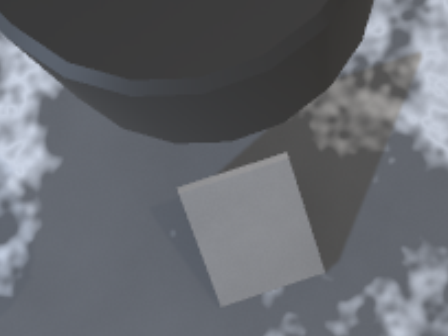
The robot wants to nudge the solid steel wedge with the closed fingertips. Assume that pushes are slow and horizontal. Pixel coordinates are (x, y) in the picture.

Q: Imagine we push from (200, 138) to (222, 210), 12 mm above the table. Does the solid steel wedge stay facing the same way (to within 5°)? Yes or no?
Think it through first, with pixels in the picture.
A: In the picture, it goes mostly down.
The center of mass is at (249, 217).
The push's line passes left of the center of mass.
Pushing down, left of the center of mass, turns it counterclockwise.
Answer: No
